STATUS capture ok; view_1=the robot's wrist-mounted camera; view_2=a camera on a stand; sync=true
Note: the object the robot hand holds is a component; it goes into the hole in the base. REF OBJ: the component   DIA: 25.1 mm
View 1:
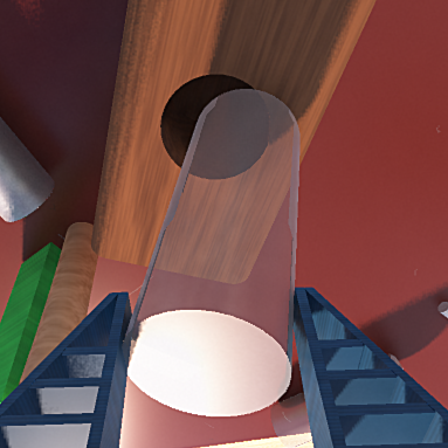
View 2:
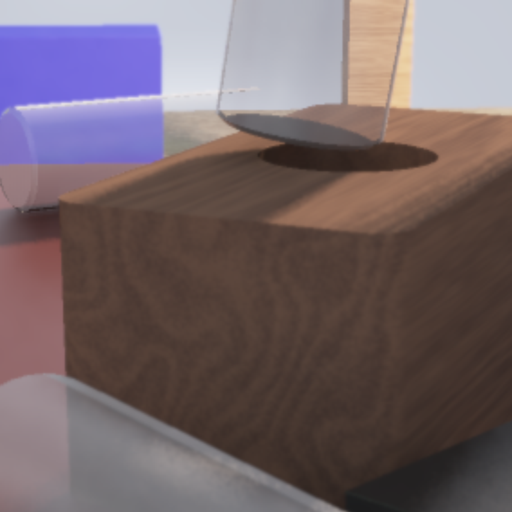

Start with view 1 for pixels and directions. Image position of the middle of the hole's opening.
(215, 131)
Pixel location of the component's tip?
(247, 140)
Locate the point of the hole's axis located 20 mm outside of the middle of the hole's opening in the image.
(218, 175)
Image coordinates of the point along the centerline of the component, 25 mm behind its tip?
(236, 199)
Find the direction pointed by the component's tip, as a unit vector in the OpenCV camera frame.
[0.13, -0.72, 0.68]
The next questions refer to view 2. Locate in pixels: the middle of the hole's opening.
(347, 155)
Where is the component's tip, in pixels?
(298, 131)
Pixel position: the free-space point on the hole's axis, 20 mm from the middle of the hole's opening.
(351, 15)
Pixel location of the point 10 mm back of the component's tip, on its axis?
(310, 63)
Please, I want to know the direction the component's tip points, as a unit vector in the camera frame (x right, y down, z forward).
[-0.16, 0.92, 0.35]
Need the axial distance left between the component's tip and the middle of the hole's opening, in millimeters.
3.2 mm
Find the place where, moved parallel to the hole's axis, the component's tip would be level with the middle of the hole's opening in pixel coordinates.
(298, 153)
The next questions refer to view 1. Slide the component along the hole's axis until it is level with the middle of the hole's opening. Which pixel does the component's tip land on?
(246, 133)
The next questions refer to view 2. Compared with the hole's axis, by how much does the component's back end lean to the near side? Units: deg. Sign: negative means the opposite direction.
1
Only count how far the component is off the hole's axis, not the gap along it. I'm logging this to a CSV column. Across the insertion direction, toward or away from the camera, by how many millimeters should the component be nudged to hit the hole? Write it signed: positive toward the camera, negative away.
1.4
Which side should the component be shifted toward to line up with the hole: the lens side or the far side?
the lens side
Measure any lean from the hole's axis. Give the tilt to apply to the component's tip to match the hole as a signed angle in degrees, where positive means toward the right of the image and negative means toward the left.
+9°
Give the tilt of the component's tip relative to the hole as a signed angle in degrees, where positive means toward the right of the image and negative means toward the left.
-9°
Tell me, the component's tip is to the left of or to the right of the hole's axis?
left
